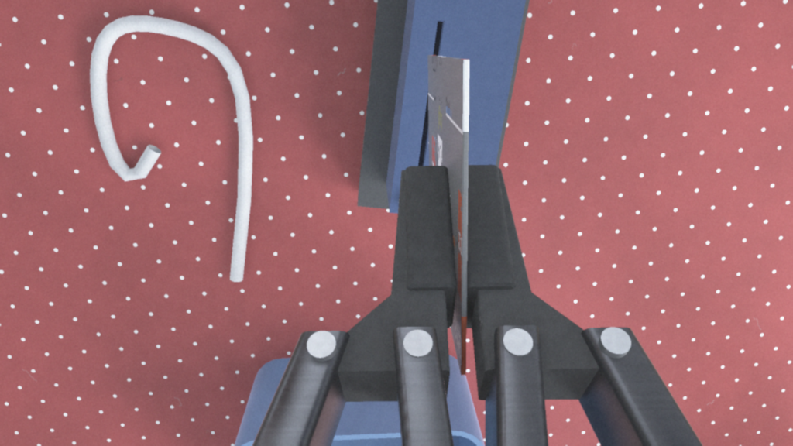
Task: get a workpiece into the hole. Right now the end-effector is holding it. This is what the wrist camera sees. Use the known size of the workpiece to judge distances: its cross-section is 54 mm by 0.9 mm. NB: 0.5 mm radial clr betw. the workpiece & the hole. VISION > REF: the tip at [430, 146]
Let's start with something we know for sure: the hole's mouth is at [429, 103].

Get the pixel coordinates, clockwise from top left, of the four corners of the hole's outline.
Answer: [437, 22], [442, 23], [421, 176], [416, 176]

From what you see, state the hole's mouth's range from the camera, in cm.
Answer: 20.6 cm

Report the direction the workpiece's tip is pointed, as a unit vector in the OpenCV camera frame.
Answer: [-0.01, -0.29, 0.96]

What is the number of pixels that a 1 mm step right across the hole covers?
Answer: 2.8

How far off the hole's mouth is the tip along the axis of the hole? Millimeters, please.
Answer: Can't tell exactly when looking along the axis: probably 17 to 39 mm. A look from the side would help.

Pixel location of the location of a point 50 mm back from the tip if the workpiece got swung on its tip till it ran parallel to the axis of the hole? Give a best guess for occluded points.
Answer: [453, 194]

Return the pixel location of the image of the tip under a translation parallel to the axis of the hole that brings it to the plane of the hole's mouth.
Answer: [421, 128]

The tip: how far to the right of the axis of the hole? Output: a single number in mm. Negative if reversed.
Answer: -2.6

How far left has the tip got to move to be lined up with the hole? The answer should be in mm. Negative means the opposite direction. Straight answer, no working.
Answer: -2.6

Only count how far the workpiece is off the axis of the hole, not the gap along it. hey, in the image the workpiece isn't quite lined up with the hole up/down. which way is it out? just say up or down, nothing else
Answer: down

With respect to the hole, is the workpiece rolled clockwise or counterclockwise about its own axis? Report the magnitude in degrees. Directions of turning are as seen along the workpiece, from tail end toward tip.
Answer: Counterclockwise, 8°

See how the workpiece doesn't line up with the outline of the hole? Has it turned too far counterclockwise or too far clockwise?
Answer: counterclockwise

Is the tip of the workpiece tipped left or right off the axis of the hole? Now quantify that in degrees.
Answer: Right, 2°

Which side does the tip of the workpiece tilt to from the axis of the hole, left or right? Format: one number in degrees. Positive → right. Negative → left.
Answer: 2

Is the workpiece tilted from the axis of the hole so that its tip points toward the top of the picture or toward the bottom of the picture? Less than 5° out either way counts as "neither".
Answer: neither

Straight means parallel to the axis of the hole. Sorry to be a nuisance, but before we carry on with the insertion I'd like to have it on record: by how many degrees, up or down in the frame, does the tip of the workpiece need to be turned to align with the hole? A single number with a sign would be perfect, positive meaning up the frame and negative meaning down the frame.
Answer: +3°

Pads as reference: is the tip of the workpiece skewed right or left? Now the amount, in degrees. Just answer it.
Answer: Left, 1°

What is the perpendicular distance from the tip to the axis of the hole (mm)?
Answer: 9.1 mm
